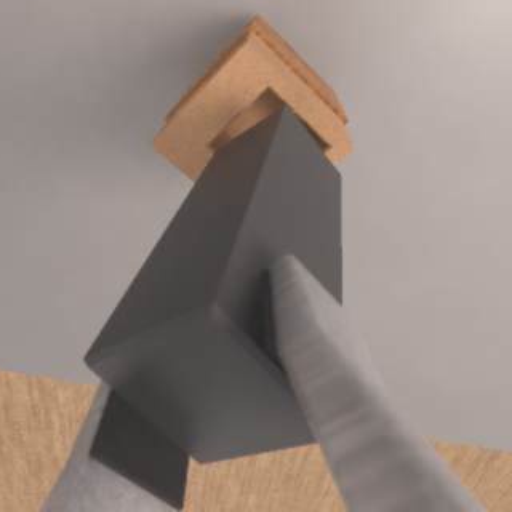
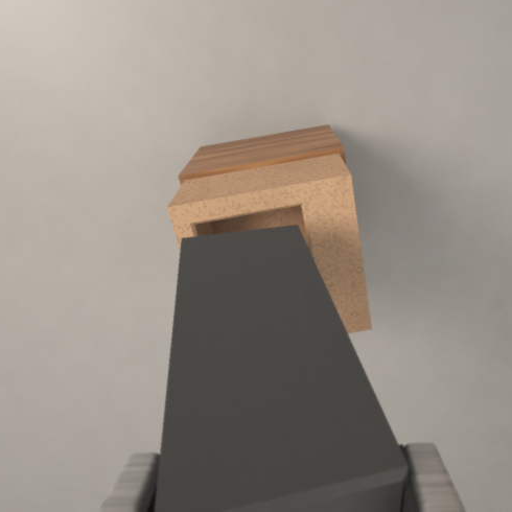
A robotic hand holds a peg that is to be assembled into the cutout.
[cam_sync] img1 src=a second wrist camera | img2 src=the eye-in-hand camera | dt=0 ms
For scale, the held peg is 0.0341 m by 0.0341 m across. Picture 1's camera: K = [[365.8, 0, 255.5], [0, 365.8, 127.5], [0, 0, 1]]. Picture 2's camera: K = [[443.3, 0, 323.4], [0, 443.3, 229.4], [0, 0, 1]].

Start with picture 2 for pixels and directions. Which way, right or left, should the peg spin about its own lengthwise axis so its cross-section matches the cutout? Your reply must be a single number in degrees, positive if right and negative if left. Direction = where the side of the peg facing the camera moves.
-7.3

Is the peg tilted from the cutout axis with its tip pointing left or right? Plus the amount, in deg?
8.6° left

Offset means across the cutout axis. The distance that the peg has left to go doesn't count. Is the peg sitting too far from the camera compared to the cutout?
No

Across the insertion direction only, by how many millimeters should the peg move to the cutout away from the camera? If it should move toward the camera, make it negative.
+1.4 mm

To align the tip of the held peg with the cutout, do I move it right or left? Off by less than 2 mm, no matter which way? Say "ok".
right

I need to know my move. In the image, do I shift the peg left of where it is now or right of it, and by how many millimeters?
Right of it, 3.7 mm

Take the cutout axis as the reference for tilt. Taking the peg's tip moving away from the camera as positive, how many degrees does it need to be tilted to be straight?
1.7°

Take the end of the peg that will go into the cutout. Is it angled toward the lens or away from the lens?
Toward the lens

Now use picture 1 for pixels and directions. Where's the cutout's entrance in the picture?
[268, 146]

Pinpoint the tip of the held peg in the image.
[277, 160]

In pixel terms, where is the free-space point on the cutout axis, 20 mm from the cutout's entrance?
[266, 169]

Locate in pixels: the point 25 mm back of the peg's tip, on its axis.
[265, 199]

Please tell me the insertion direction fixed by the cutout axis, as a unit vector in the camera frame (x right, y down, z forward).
[0.06, -0.38, 0.92]

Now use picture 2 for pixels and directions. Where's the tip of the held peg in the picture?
[246, 278]

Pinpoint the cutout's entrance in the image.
[259, 263]

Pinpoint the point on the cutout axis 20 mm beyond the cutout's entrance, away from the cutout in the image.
[256, 293]

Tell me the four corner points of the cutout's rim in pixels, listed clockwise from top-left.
[193, 225], [301, 206], [318, 297], [220, 316]

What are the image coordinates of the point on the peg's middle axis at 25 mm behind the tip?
[254, 326]

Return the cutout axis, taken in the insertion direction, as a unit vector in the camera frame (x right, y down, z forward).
[-0.10, -0.38, 0.92]

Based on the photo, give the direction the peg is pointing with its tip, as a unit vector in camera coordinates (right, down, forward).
[-0.24, -0.42, 0.88]

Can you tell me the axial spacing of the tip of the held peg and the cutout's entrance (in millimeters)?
13.8

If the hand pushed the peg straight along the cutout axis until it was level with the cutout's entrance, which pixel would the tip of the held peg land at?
[248, 258]

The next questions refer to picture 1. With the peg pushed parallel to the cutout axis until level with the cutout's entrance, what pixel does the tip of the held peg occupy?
[277, 145]

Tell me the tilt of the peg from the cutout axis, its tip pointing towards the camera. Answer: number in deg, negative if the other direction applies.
+2.7
